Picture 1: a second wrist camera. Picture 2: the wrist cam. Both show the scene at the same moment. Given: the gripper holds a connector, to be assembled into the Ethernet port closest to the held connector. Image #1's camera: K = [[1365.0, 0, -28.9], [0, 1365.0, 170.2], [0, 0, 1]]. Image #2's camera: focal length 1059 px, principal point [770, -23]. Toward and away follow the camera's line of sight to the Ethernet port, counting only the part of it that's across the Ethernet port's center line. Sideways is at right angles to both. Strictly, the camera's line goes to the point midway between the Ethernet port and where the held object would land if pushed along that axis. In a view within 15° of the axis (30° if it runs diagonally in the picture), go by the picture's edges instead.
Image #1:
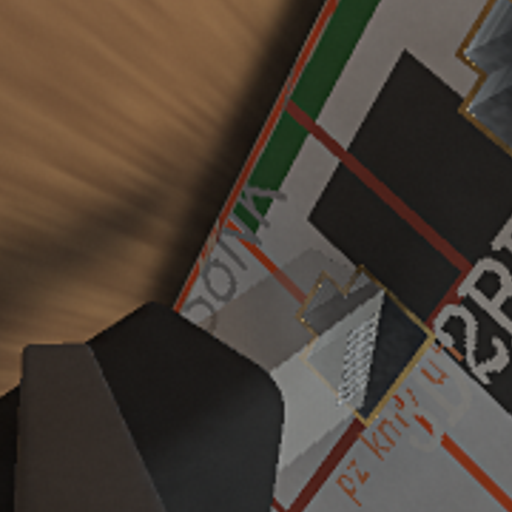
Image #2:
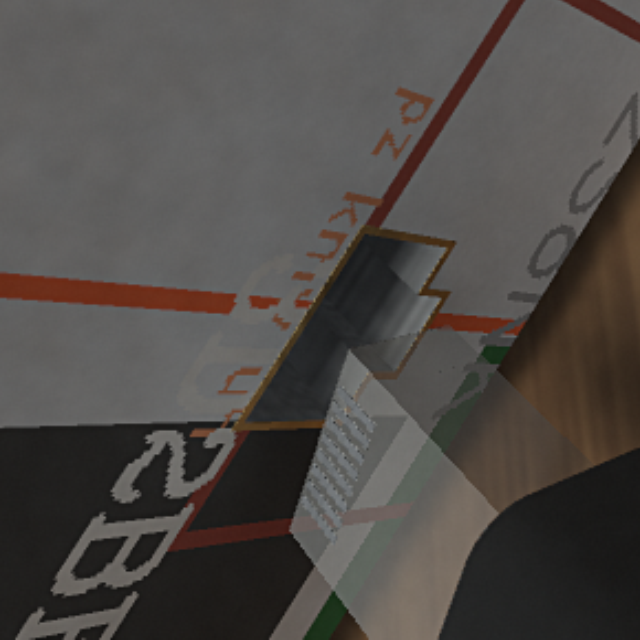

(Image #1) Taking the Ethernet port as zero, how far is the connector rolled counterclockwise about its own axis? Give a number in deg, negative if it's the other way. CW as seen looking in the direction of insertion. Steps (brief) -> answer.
Across its tip, its midline runs from [292, 297] to [387, 354]
Matched to the Ethernet port, that would run from [296, 286] to [383, 366]
So it's rolled about 18° counterclockwise
So: 18
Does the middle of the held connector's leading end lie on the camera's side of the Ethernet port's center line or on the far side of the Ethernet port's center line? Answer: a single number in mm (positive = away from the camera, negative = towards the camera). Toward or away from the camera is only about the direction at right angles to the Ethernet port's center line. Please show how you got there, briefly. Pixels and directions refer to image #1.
Image #1: tip at [339, 325], Ethernet port at [364, 347]
Image #2: tip at [369, 421], Ethernet port at [350, 330]
Let g be the gap along the axis, d the offset away from image #1's camera, and s the offset downward in image #1
s ≈ -2.4 mm
In image #1 it looks 0.6 mm out along the axis: 0.75 g + 0.67 d + 0.01 s = 0.6
In image #2 it looks -2.5 mm across the axis (right is positive): 0.98 d - 0.21 s = -2.5
Solving: g = 3.6 mm, d = -3.1 mm
So: -3.1
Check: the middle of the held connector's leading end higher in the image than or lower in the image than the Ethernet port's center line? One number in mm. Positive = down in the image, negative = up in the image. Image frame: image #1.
-2.4
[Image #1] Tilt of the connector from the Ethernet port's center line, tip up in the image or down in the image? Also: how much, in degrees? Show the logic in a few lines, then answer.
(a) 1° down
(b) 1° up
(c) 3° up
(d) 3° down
Tip at [339, 325]
10 mm back along its center line: [254, 387]
If it were straight, that would be at [250, 381]
The difference has a component of 7.1 px down in the image
At about 14.21 px/mm, that's 7.1 / 14.21 = 0.5 mm
Its tail end leans asin(0.5 / 10) = 3° that way, so its tip points up in the image
So: c
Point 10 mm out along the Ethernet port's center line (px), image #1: [280, 403]
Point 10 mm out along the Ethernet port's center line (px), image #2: [453, 440]
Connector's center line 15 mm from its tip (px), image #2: [531, 607]
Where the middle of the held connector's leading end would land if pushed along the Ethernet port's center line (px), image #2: [336, 384]
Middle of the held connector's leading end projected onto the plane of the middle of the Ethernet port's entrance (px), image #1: [367, 307]
